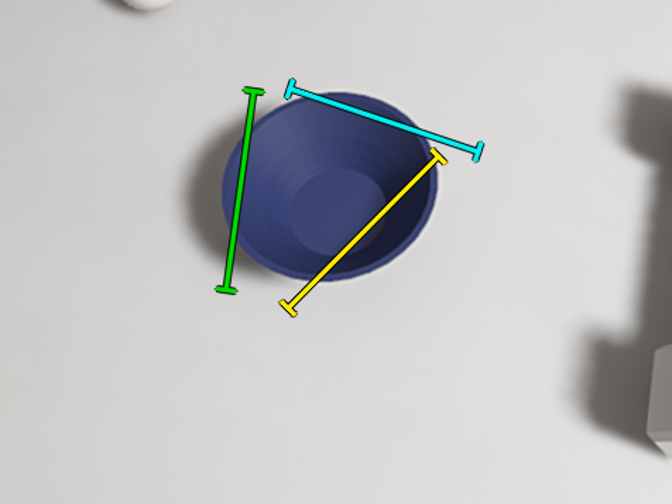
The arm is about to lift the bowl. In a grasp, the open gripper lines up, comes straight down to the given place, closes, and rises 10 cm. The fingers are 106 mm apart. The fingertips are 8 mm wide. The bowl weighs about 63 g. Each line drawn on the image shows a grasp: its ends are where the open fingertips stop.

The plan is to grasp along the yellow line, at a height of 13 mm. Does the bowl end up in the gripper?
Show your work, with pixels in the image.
Open fingertips: [288, 308] and [438, 156]
Way in: clear.
The fingers overlap it by 23 mm from their tips.
Width at the pads: 93 mm
Once gripped, the pads press on it about 20° from head-on.
Weight: about 63 g
Center of mass: [335, 200], 21 mm horizontally from the middle of where it's gripped
The pads can hold that.
Answer: Yes
